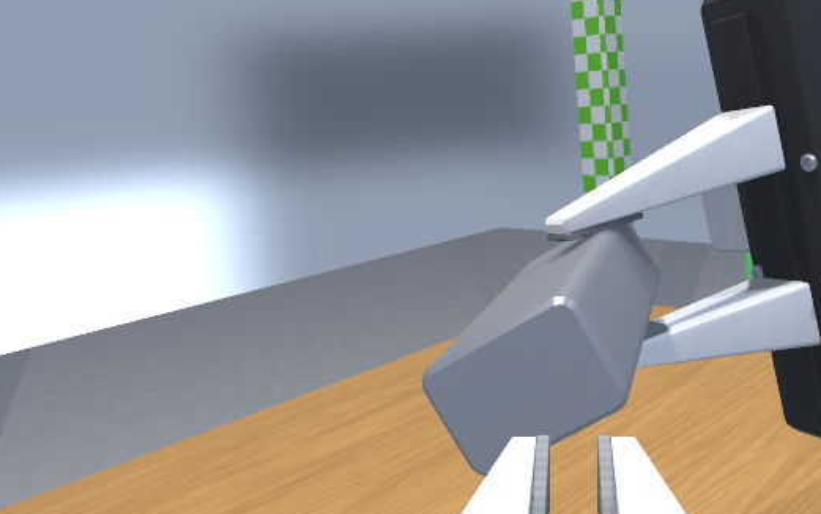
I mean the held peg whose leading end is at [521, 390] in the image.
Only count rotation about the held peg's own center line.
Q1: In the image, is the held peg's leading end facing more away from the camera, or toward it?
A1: toward
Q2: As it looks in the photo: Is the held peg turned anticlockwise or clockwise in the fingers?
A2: anticlockwise
